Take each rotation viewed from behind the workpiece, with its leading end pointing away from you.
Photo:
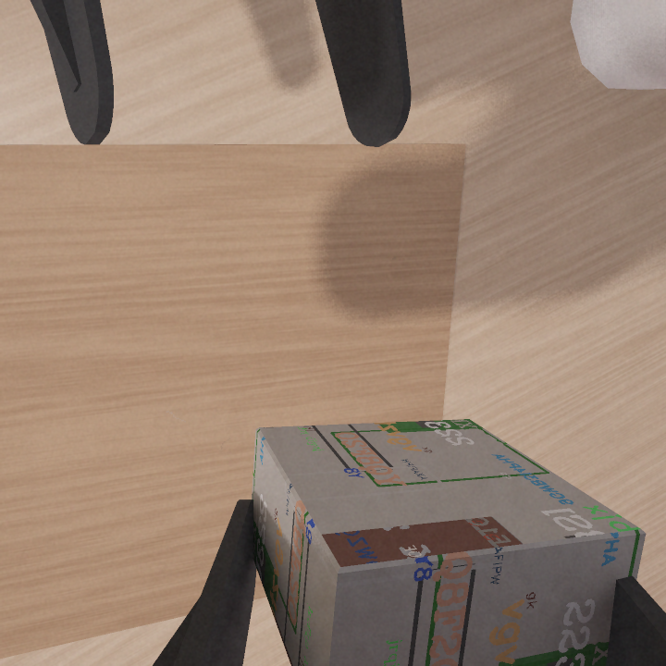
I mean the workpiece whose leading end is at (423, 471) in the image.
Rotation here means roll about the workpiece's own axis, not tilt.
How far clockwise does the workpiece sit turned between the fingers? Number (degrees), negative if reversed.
19
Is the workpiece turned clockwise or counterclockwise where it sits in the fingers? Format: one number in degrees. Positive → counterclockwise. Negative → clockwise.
-19
